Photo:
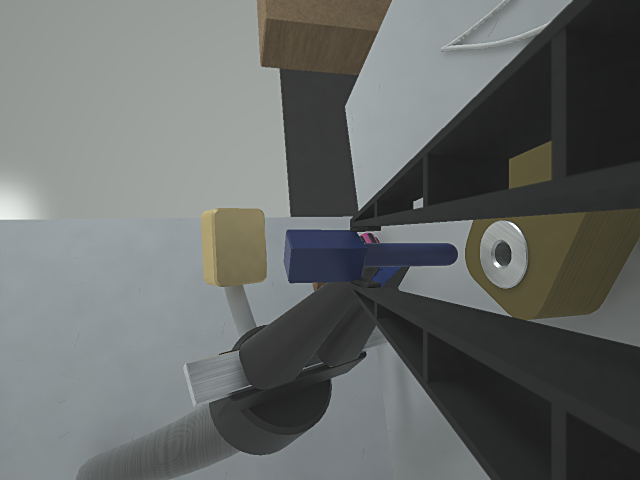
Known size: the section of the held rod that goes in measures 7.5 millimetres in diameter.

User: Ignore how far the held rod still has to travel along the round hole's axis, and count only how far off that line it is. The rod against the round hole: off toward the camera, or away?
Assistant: away
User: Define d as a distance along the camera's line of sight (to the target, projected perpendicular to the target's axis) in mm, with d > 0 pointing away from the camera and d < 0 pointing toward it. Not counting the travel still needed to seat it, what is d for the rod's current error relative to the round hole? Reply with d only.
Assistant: 2.9
